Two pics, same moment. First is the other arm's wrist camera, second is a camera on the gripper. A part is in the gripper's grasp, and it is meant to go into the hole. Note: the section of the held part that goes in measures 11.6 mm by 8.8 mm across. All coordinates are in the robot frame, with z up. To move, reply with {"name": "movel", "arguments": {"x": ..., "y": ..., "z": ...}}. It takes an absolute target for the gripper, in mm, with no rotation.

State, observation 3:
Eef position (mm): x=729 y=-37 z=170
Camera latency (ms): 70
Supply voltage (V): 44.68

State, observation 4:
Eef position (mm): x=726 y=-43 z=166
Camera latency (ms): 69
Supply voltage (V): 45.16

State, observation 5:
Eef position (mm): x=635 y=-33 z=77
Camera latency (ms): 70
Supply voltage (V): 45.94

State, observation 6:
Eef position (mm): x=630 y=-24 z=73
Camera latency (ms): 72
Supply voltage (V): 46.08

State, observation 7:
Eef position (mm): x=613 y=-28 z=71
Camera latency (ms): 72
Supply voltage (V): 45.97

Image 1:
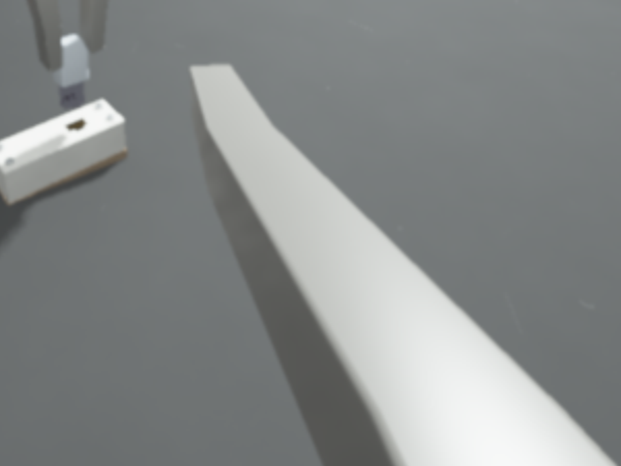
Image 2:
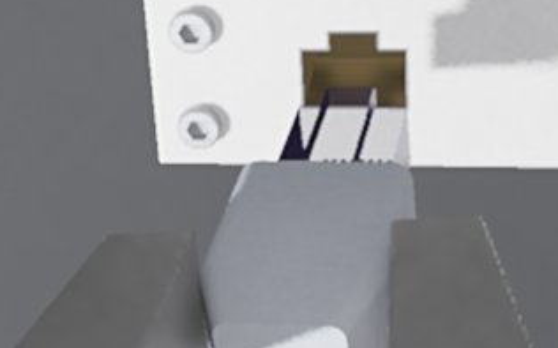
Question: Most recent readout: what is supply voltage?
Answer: 45.97 V

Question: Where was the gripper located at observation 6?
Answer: x=630 y=-24 z=73

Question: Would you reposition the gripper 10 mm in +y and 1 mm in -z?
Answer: {"name": "movel", "arguments": {"x": 613, "y": -18, "z": 70}}
